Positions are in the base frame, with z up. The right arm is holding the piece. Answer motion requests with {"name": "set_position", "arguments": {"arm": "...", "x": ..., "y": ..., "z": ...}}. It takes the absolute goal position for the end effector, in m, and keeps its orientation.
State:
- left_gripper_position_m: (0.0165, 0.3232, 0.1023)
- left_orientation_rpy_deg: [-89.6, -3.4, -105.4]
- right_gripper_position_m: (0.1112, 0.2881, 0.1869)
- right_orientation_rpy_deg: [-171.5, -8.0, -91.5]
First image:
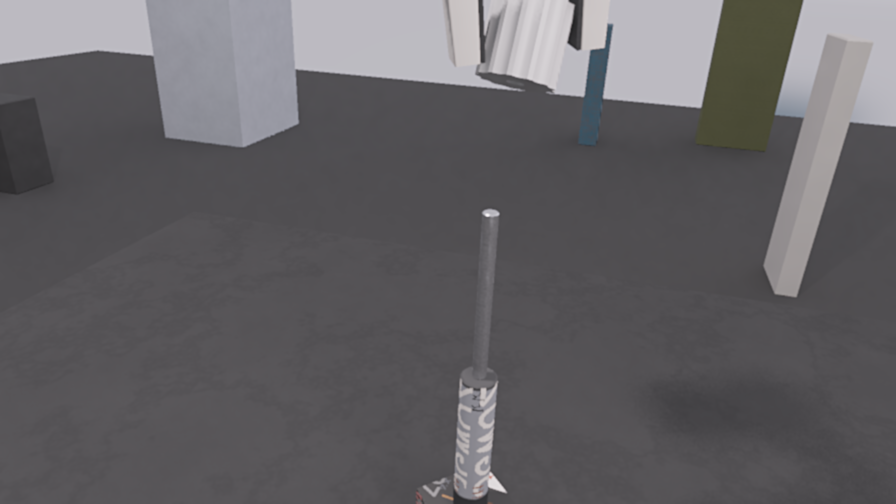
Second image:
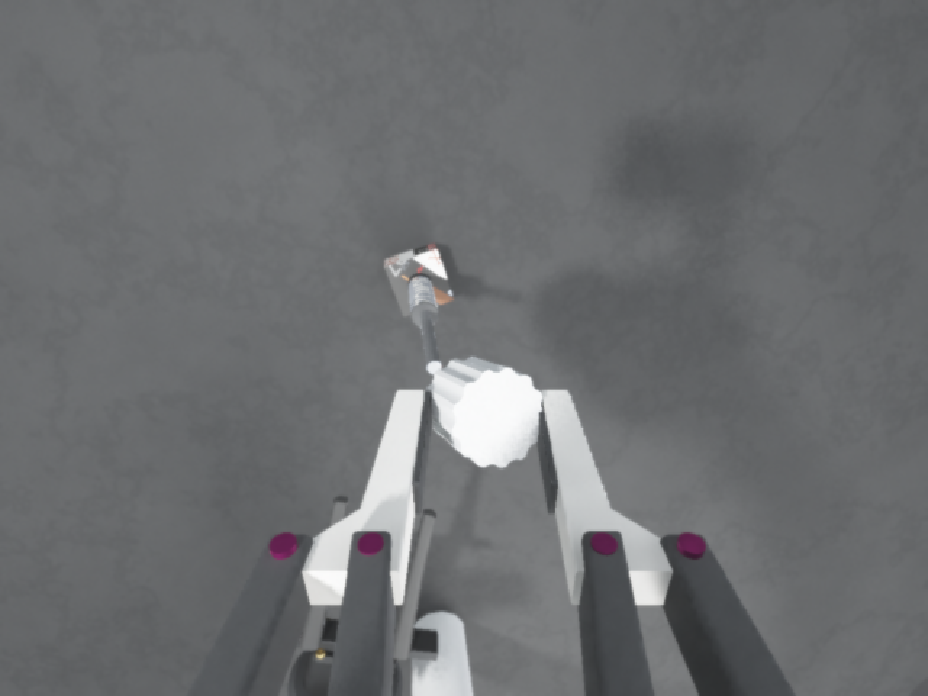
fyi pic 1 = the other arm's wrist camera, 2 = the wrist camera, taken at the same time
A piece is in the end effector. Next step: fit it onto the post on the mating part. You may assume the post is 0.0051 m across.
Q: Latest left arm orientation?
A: [-89.6, -3.4, -105.4]

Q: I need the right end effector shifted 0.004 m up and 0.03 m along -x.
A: {"name": "set_position", "arguments": {"arm": "right", "x": 0.0812, "y": 0.2881, "z": 0.1909}}
